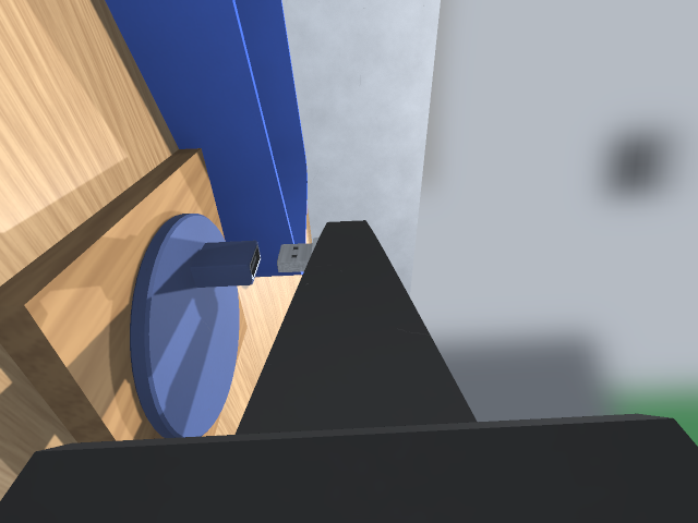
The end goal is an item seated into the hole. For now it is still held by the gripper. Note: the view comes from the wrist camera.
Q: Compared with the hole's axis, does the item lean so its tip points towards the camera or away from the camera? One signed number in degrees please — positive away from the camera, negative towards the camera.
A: 0

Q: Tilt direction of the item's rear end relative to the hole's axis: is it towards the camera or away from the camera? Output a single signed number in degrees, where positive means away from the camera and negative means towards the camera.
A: 0

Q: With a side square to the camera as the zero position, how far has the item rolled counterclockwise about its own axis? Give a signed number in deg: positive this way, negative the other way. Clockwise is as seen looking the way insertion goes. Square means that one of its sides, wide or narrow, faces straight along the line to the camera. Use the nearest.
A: +33

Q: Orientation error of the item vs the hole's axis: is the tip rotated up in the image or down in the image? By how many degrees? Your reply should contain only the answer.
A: 1° up

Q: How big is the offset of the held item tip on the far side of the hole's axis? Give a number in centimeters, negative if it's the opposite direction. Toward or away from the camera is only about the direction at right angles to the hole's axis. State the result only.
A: +1.0

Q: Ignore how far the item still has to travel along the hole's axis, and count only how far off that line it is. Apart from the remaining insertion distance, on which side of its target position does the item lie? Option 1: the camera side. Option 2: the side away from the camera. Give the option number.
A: 2
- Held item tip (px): [279, 258]
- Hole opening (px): [255, 261]
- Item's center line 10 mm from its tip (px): [307, 257]
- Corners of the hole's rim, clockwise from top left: [257, 245], [260, 258], [252, 278], [250, 266]
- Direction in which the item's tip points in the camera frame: [-1.00, 0.04, -0.01]
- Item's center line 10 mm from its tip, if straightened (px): [307, 256]
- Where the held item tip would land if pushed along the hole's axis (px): [262, 258]
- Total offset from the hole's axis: 1.0 cm
